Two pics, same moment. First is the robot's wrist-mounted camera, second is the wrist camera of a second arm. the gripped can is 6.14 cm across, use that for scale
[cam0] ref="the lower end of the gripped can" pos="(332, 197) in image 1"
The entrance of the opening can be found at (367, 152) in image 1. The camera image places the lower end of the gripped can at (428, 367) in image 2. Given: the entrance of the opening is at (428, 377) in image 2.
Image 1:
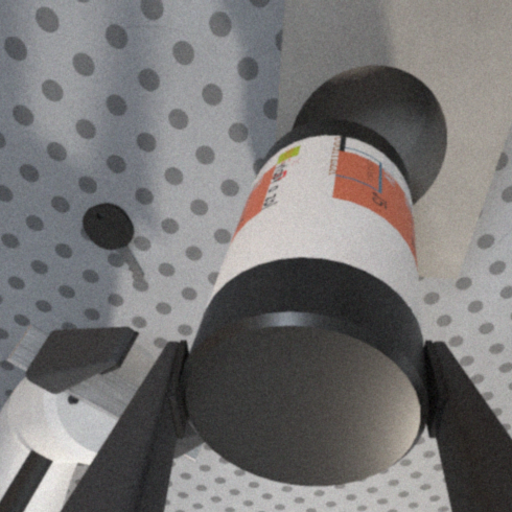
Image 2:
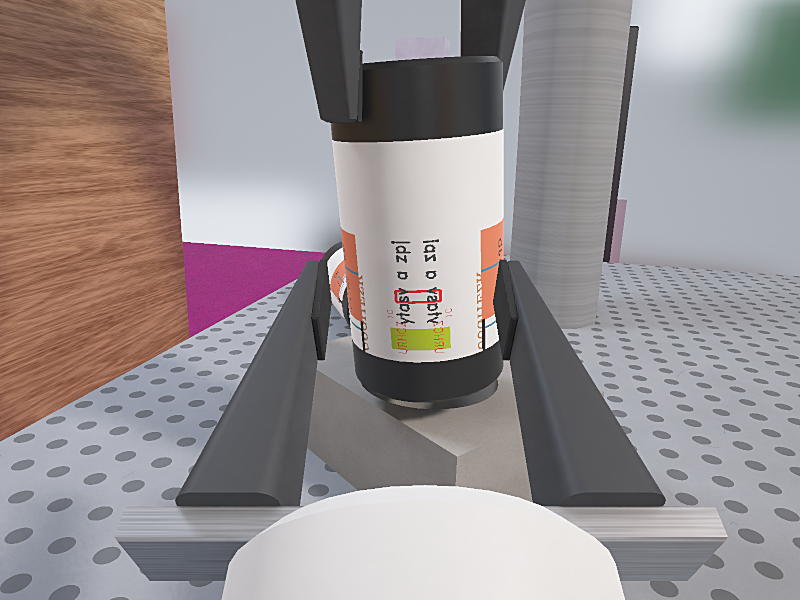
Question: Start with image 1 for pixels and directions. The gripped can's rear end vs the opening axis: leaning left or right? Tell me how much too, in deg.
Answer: Left, 6 degrees
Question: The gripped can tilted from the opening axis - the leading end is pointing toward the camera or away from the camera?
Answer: Away
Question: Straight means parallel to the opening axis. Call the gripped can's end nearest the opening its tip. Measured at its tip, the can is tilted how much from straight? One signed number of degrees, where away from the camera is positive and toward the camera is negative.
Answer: +2°
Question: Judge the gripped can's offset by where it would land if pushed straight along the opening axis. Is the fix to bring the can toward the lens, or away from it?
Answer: Toward the lens, 9.3 mm.
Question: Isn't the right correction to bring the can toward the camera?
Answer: Yes
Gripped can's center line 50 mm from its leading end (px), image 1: (322, 266)
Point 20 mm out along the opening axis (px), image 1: (372, 173)
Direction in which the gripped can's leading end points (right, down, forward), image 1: [0.12, -0.69, 0.72]
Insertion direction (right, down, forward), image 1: [0.00, -0.70, 0.72]
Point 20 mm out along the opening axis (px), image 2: (430, 336)
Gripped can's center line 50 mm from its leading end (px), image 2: (423, 251)
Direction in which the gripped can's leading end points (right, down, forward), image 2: [0.06, 0.94, 0.34]
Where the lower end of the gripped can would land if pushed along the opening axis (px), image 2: (427, 395)
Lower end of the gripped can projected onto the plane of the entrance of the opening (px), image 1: (330, 183)
